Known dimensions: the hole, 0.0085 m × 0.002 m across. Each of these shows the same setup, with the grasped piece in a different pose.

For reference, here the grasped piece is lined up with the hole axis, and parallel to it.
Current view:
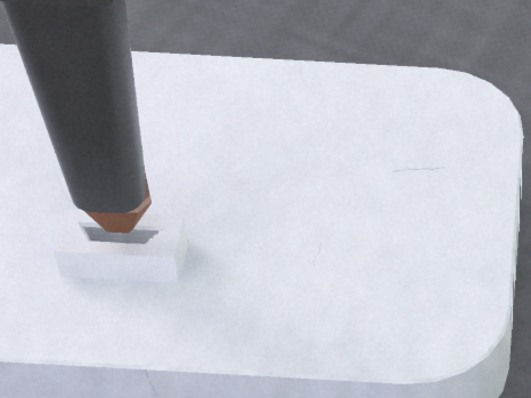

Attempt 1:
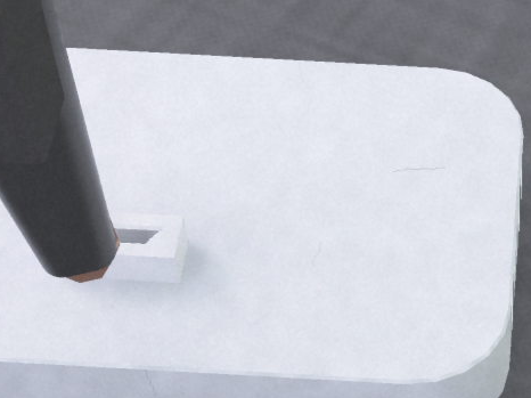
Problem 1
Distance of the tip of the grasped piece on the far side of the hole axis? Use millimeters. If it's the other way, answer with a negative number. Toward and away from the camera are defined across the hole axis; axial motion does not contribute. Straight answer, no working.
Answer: -9

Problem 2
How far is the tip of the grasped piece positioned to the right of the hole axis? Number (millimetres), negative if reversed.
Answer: -4

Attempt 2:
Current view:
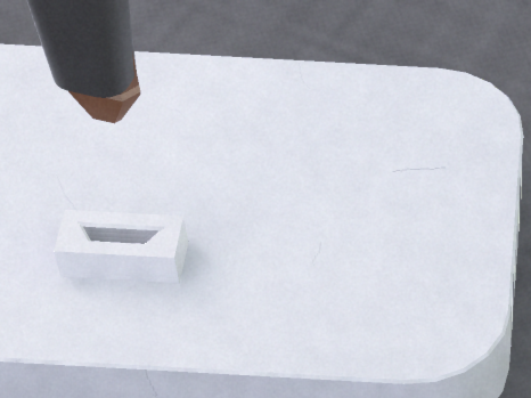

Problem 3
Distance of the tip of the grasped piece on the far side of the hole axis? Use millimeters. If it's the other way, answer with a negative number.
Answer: -3

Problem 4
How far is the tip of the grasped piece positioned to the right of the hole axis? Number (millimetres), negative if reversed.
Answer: 1
